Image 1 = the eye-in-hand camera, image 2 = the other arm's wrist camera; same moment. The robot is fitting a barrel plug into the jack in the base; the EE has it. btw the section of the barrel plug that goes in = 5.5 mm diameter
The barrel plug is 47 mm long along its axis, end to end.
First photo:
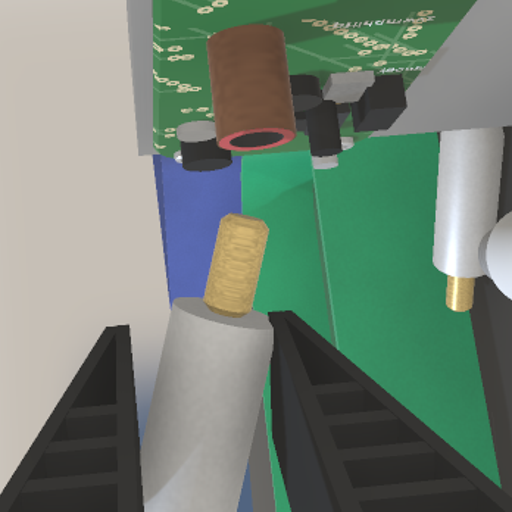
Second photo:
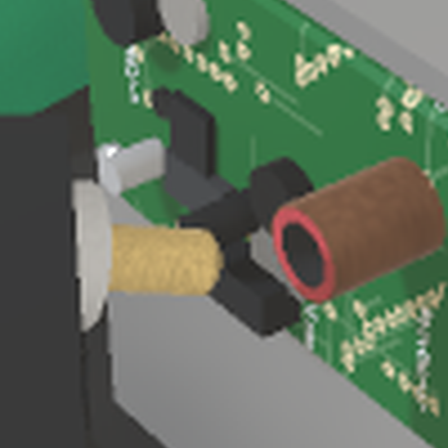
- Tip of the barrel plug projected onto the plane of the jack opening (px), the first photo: [238, 144]
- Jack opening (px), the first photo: [256, 139]
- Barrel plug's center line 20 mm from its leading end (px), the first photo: [208, 389]

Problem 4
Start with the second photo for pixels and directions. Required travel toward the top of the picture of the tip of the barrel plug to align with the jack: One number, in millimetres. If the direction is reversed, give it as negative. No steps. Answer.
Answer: -2.4

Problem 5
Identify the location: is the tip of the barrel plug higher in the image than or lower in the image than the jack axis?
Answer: Higher

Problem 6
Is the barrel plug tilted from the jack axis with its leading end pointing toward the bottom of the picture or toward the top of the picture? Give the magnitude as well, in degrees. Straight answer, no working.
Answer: Down, 25°
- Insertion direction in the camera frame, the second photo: [0.78, -0.40, 0.49]
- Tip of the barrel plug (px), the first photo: [246, 217]

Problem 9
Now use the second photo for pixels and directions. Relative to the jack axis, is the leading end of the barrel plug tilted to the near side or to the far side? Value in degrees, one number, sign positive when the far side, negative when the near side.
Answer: -3
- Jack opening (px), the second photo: [303, 254]
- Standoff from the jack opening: 8.4 mm
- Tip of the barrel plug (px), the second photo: [212, 263]
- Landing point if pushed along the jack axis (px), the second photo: [292, 227]
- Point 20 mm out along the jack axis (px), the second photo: [107, 343]
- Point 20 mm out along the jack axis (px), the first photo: [277, 318]
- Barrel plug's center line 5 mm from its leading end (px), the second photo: [155, 260]
